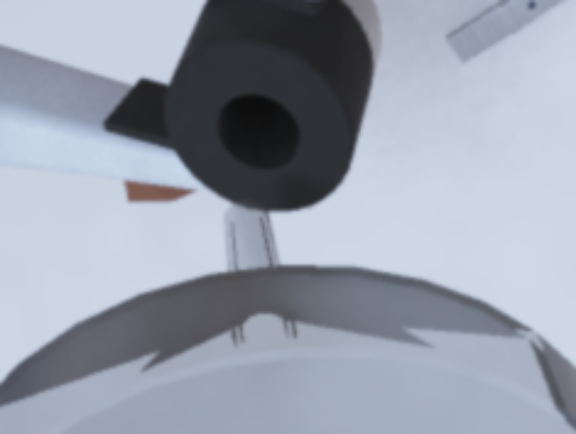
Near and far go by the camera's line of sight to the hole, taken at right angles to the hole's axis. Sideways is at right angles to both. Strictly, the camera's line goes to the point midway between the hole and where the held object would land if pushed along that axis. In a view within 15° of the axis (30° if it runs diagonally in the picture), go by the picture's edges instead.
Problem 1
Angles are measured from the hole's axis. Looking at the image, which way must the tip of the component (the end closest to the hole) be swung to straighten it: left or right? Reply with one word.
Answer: right
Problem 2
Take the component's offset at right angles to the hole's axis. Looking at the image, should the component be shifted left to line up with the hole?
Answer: Yes
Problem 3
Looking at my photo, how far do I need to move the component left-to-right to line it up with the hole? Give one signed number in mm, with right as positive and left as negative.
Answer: -1.8 mm
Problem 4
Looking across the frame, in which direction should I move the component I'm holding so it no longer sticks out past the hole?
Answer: To the left.
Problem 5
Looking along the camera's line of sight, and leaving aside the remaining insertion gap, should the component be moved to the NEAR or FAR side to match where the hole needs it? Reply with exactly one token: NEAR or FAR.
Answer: NEAR
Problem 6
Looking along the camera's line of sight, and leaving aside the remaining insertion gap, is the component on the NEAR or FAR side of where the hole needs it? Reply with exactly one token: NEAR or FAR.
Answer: FAR
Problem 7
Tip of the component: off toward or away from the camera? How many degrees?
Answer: Away, 10.7°
